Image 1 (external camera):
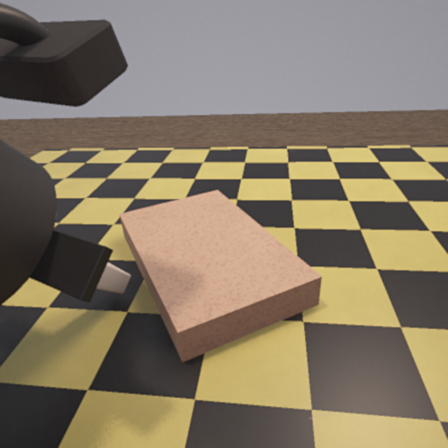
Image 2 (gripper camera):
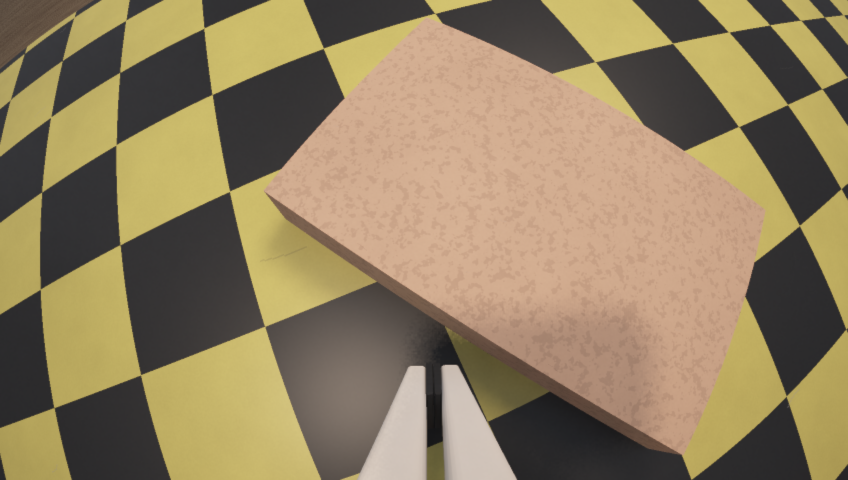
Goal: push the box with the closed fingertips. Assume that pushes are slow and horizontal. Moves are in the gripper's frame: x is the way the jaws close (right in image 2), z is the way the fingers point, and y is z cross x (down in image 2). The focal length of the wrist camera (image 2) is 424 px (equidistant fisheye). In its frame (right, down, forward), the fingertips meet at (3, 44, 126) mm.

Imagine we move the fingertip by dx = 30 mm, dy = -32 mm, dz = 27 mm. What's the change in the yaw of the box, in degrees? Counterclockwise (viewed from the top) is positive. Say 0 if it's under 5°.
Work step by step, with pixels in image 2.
The push goes from (433, 381) to (518, 249).
In image 2, it goes mostly up.
The center of mass is at (540, 211).
The push's line passes through the center of mass.
Pushing up, through the center of mass, slides it with almost no turn.
Answer: 0

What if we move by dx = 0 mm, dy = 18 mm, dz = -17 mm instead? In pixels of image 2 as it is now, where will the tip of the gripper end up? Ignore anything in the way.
(435, 458)

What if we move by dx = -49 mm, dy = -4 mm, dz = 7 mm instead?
(284, 358)

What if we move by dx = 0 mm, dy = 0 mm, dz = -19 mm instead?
(434, 423)
